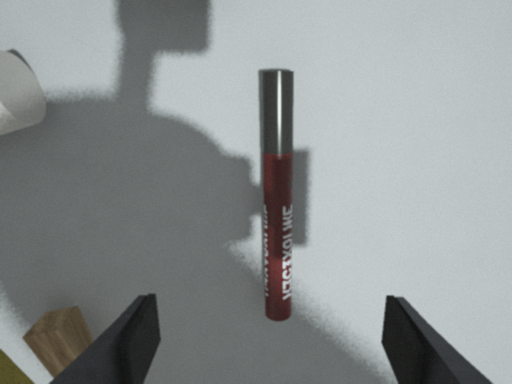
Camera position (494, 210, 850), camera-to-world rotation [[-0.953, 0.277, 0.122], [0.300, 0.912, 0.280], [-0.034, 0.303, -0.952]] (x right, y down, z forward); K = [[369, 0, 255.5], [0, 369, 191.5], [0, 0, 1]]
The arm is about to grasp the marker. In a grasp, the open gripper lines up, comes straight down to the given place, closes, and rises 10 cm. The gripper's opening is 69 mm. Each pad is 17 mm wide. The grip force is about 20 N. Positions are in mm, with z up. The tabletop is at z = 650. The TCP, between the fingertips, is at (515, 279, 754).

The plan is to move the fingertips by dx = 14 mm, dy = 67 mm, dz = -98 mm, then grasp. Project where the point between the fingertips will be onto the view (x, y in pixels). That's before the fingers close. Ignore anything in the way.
(279, 312)

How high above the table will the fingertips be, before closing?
6 mm

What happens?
It's held firmly, and lifts cleanly.

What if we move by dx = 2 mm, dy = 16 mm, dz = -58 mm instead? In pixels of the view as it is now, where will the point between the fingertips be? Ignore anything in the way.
(275, 269)

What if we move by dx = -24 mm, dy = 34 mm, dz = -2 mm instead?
(368, 380)
